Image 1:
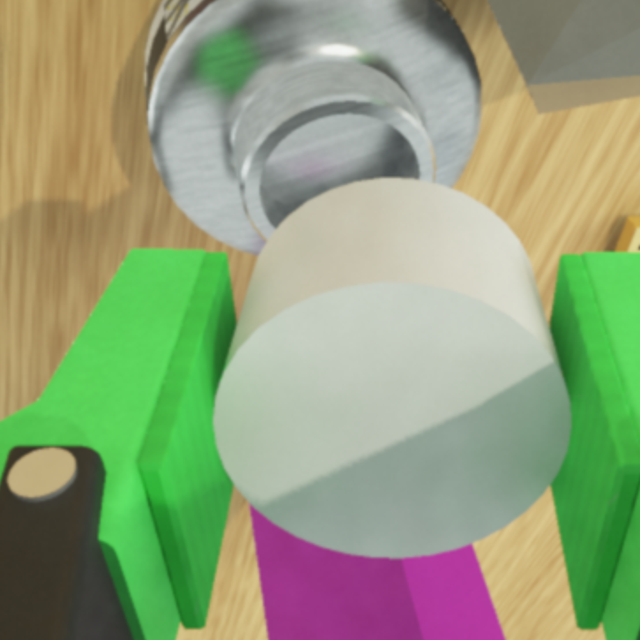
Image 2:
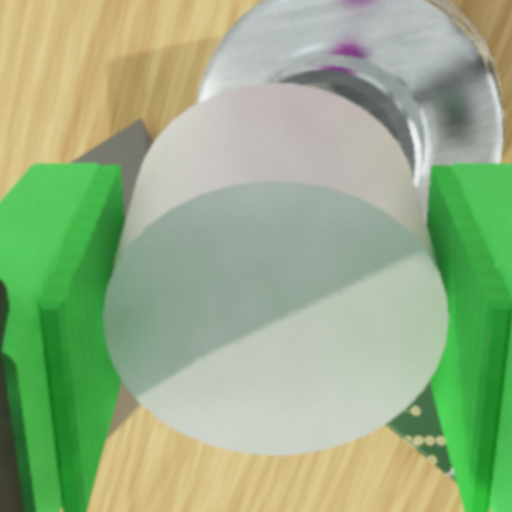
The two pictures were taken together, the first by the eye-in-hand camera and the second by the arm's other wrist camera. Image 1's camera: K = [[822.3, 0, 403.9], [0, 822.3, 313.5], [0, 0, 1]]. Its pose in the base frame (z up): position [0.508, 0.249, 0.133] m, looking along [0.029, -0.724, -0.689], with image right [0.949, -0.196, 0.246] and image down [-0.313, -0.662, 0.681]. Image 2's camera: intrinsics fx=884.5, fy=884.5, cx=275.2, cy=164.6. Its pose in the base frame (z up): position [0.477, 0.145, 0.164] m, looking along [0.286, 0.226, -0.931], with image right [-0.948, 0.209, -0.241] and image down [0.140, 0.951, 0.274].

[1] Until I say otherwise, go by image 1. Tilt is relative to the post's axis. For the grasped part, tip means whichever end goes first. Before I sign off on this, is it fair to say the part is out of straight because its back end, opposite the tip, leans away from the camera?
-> No
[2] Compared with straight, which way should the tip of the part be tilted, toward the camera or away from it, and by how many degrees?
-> Toward the camera, 15°
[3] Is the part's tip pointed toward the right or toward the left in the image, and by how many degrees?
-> Toward the right, 10°
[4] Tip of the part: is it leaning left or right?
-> Right.
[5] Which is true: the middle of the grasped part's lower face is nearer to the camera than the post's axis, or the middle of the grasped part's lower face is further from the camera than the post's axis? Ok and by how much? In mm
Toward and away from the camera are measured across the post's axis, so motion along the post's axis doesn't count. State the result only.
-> further, 0.6 mm
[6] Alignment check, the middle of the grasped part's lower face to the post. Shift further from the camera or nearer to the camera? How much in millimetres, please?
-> nearer, 0.6 mm
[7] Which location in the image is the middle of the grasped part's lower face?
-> (393, 310)
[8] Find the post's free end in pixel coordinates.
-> (341, 186)
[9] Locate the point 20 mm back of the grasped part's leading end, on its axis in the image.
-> (393, 414)
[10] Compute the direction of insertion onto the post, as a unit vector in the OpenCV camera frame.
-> [-0.25, -0.68, 0.69]
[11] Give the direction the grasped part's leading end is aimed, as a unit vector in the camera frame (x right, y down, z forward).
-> [-0.01, -0.54, 0.84]
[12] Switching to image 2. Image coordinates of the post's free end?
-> (325, 158)
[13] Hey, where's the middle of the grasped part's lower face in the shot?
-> (275, 211)
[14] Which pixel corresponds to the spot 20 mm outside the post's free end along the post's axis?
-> (297, 199)
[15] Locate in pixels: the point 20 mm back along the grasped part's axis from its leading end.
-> (275, 310)
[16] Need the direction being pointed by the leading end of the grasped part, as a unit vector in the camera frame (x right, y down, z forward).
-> [0.00, -0.48, 0.88]
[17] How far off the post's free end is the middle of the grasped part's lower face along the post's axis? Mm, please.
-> 26.4 mm
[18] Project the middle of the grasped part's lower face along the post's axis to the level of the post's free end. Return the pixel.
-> (317, 156)
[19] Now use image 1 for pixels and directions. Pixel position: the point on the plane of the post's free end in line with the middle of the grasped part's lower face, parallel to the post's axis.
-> (350, 187)
